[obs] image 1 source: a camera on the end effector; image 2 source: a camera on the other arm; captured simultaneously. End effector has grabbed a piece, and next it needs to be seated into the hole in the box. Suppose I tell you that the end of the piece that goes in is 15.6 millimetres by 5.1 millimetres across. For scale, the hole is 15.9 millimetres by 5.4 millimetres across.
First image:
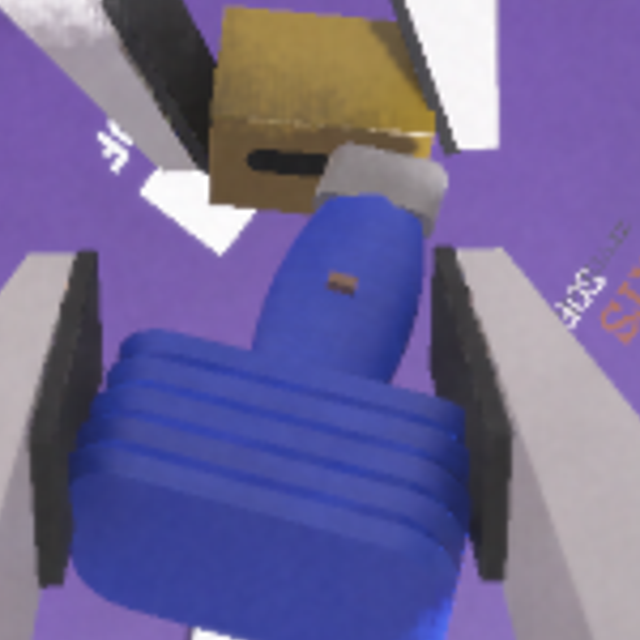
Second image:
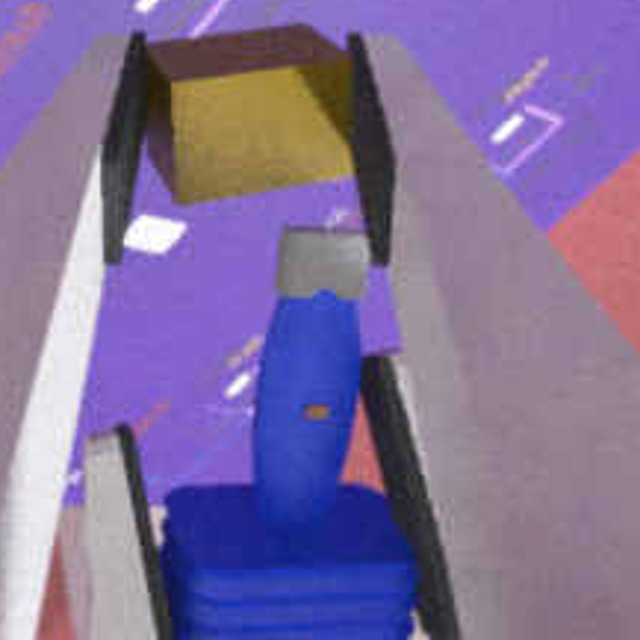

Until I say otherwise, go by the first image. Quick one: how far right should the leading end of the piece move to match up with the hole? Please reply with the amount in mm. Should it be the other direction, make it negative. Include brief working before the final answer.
Tip at [390, 166], hole at [302, 164]
Gap along the axis ≈ 7.4 mm
Pushed straight in, it lands at [391, 122]
Its miss has a component of 86.4 px right
Scale that way ≈ 7.38 px/mm
Offset = 86.4 / 7.38 = 11.7 mm
Answer: -11.7

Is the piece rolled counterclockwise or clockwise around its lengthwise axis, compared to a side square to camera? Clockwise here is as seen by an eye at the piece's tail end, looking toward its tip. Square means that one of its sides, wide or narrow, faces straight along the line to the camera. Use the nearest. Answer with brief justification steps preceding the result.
Across its tip, its midline runs from [335, 154] to [445, 178]
Square to the camera, that would run from [337, 147] to [443, 184]
So it's rolled about 9° counterclockwise
Answer: Counterclockwise

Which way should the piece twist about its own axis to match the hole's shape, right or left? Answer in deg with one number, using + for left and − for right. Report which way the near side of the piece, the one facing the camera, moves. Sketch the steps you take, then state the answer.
Across its tip, its midline runs from [335, 154] to [445, 178]
Matched to the hole, that would run from [336, 152] to [445, 180]
So it's rolled about 3° left
Answer: -3

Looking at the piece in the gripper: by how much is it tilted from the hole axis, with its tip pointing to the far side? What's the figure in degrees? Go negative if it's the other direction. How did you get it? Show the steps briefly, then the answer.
If it were straight, the piece would be seen about 52° from end-on
It's seen about 41° from end-on
Its tail end leans 52 - 41 = 11° to the near side, so its tip points to the far side
Answer: 11

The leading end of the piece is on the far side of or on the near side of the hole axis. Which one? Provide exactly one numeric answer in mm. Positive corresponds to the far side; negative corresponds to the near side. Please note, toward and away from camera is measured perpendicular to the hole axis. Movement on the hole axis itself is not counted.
-10.3

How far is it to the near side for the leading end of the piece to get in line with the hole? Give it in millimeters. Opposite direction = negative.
-10.3

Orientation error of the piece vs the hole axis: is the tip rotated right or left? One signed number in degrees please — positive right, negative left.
12
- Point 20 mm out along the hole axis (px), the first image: [293, 285]
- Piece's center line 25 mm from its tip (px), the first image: [343, 299]
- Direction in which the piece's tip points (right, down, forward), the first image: [0.29, -0.61, 0.74]
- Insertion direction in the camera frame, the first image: [0.08, -0.77, 0.63]
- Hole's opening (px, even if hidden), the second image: [239, 171]
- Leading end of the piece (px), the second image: [326, 230]
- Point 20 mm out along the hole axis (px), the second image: [242, 280]
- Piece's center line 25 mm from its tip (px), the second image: [308, 386]
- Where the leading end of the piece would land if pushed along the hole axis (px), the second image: [326, 188]
